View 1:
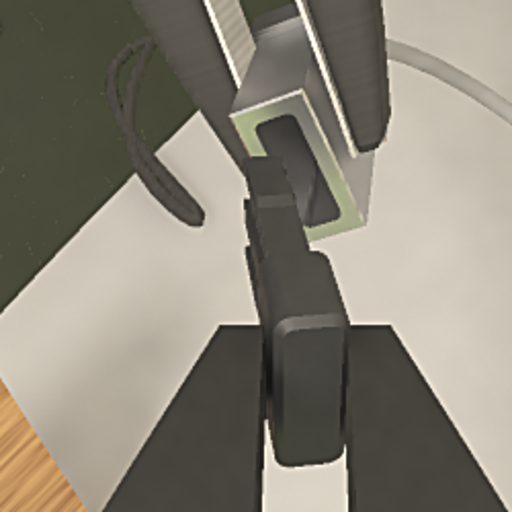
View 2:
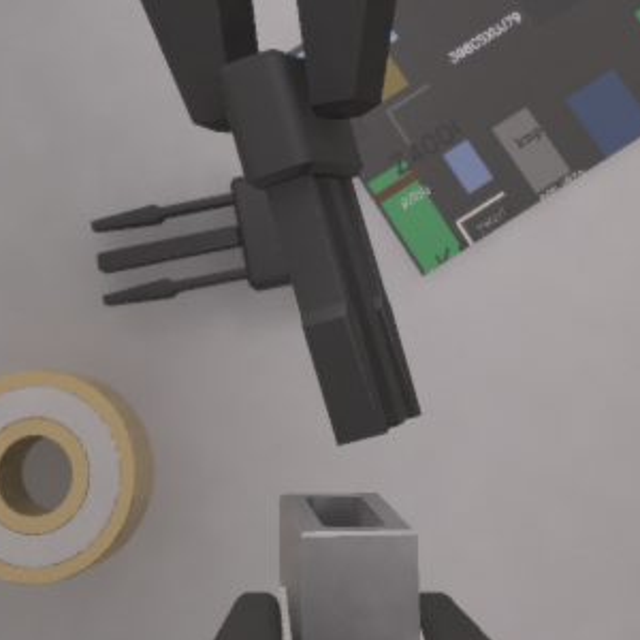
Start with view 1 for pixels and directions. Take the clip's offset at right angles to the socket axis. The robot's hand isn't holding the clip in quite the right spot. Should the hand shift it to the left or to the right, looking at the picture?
It should shift it to the right.
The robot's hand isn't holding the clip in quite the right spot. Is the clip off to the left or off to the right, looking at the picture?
It's off to the left.
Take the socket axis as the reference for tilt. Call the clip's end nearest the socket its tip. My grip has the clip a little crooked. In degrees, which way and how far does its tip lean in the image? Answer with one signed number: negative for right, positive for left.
15°
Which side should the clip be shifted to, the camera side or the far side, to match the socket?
The camera side, 2 mm.
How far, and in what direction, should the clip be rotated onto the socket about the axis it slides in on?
24 degrees counterclockwise
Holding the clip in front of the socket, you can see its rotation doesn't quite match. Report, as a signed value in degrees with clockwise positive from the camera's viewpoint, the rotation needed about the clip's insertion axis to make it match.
-24 degrees
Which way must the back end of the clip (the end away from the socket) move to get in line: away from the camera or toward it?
Away from the camera
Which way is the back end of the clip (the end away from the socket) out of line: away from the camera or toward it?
Toward it
